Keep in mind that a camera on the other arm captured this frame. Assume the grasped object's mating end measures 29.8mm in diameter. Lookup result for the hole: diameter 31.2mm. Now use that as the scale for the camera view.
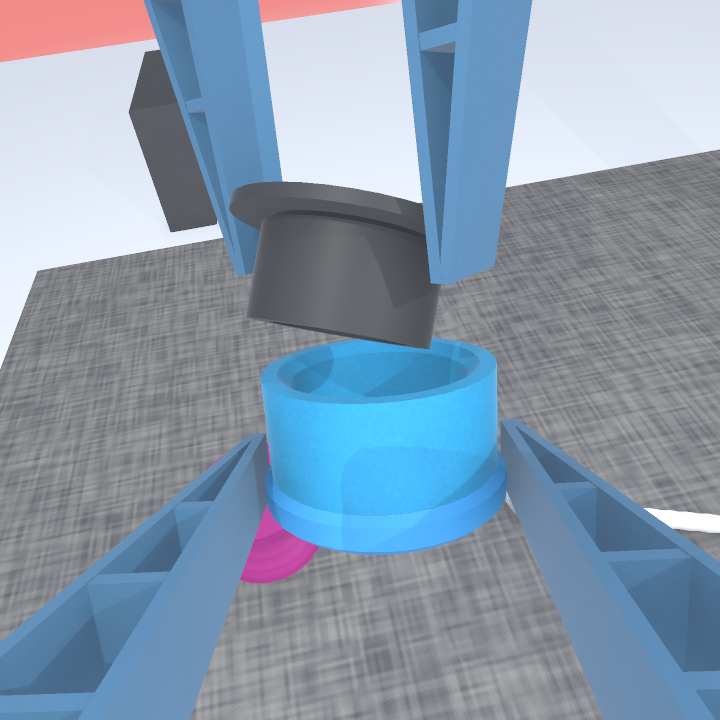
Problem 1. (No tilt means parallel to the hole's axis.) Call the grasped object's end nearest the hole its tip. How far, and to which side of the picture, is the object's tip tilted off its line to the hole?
14° to the left
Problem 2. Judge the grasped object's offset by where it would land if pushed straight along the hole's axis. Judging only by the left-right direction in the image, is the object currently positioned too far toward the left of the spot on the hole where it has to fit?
Yes
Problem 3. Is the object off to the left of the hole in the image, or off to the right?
It's off to the left.
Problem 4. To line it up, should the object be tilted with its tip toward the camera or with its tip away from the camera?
Tilt it 15° with its tip away from the camera.
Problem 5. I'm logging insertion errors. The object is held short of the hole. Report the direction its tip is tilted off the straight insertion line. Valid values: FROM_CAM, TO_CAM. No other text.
TO_CAM
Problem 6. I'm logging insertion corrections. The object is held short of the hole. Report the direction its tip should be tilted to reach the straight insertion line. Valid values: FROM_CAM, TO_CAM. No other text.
FROM_CAM
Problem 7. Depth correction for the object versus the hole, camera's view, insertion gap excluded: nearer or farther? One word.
farther
